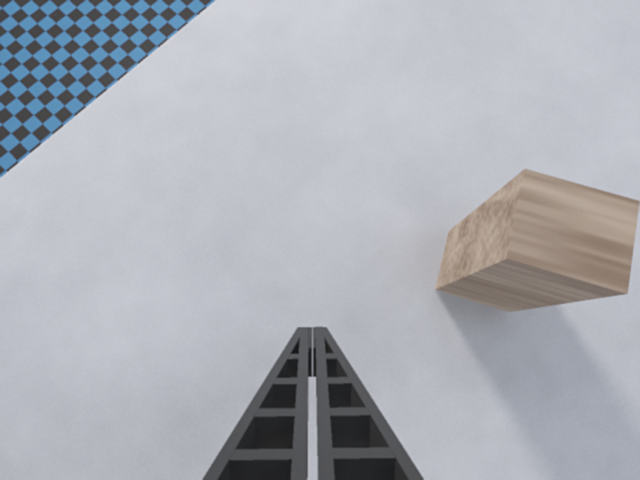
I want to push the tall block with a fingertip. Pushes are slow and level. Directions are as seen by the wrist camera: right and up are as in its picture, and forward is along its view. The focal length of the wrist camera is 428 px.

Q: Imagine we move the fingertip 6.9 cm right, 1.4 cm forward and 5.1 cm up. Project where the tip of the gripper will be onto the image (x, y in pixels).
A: (485, 205)

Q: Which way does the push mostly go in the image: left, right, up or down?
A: right

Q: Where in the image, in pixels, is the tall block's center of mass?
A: (515, 254)

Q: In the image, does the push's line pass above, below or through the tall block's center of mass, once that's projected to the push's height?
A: Above it

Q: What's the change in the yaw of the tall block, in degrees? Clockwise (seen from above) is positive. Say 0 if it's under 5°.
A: 47
